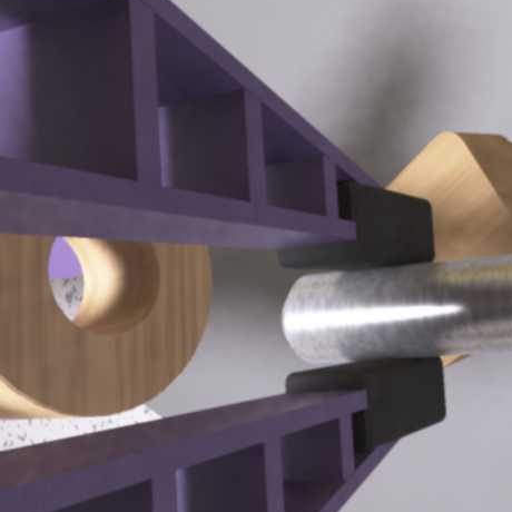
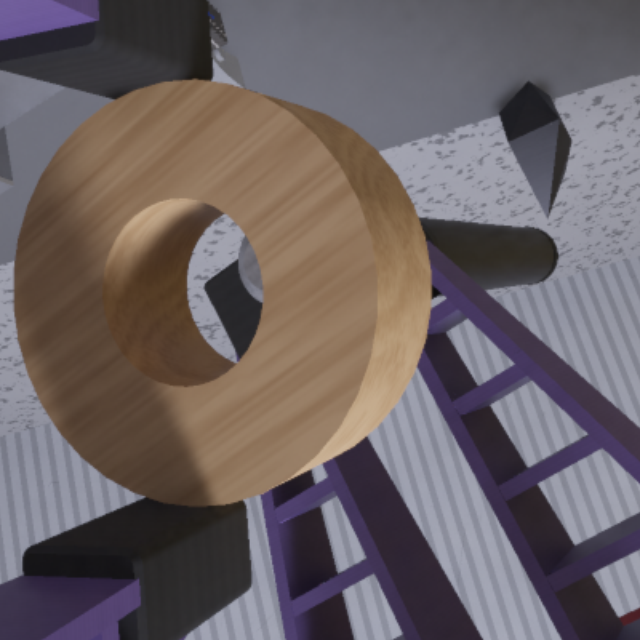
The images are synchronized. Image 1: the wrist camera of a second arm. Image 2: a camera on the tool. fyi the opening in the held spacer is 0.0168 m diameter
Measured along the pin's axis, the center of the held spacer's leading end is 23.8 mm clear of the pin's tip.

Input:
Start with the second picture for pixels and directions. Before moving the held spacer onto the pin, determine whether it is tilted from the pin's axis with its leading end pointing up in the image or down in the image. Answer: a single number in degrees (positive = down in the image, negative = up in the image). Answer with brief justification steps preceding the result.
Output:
Leading end at (256, 286)
10 mm back along its center line: (205, 290)
If it were straight, that would be at (204, 289)
The difference has a component of 0.8 px down in the image
At about 10.73 px/mm, that's 0.8 / 10.73 = 0.1 mm
Its tail end leans asin(0.1 / 10) = 1° that way, so its leading end points up in the image
Answer: -1

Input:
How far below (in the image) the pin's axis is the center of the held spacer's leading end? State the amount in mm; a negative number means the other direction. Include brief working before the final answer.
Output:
Leading end at (256, 286), pin at (270, 261)
Gap along the axis ≈ 23.8 mm
Pushed straight on, it lands at (349, 279)
Its miss has a component of 21.5 px down in the image
Scale that way ≈ 7.83 px/mm
Offset = 21.5 / 7.83 = 2.7 mm
Answer: 2.7

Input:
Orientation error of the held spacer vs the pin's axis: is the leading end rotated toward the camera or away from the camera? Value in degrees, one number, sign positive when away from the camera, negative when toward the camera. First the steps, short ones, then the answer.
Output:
Leading end at (256, 286)
10 mm back along its center line: (205, 290)
If it were straight, that would be at (204, 289)
The difference has a component of 0.8 px toward the camera
At about 9.19 px/mm, that's 0.8 / 9.19 = 0.1 mm
Its tail end leans asin(0.1 / 10) = 1° that way, so its leading end points away from the camera
Answer: 1

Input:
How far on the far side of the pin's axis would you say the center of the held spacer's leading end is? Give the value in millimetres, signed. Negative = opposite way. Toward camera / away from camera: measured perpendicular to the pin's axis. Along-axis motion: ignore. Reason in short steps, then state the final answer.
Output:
The second picture: leading end at (256, 286), pin at (270, 261)
The first picture: leading end at (109, 272), pin at (301, 319)
Let g be the gap along the axis, d the offset away from the second picture's camera, and s the offset downward in the second picture
s ≈ 2.7 mm
In the second picture it looks 1.4 mm out along the axis: 0.47 g + 0.88 d - 0.02 s = 1.4
In the first picture it looks 23.9 mm out along the axis: 0.81 g - 0.29 d + 0.51 s = 23.9
Solving: g = 23.8 mm, d = -11.1 mm
Answer: -11.1
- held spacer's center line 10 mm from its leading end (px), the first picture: (52, 279)
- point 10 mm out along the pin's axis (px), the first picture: (239, 324)
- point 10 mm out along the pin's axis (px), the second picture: (230, 262)
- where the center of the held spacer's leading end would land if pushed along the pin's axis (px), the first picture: (257, 256)
